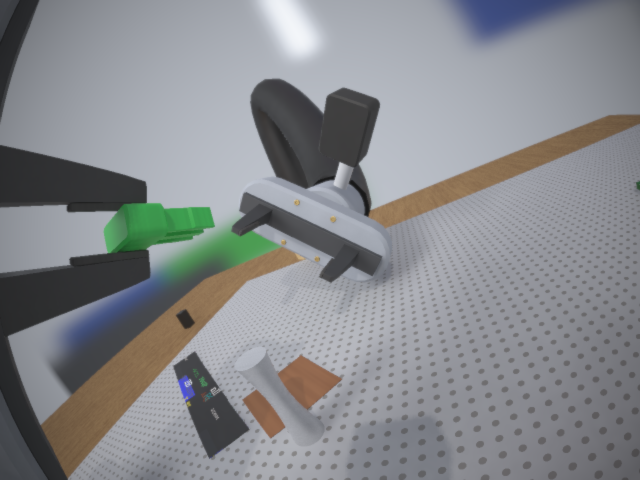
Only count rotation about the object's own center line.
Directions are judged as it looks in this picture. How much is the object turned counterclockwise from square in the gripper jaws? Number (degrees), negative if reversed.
+18

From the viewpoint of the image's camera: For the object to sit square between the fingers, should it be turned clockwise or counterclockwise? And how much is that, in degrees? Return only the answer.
18° clockwise

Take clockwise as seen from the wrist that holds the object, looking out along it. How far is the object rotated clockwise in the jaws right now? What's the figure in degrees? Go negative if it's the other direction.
-18

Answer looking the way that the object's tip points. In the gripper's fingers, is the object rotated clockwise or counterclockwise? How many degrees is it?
18° counterclockwise
